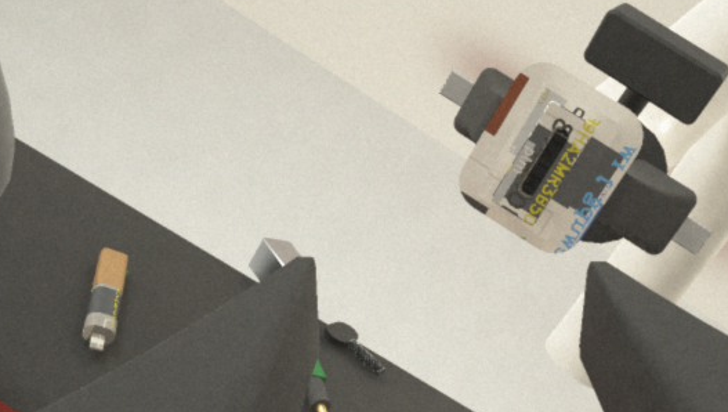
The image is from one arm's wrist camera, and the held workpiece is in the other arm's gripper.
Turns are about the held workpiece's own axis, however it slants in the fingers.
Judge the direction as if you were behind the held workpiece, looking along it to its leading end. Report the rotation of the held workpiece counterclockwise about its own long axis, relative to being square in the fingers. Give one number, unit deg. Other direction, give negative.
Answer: 0
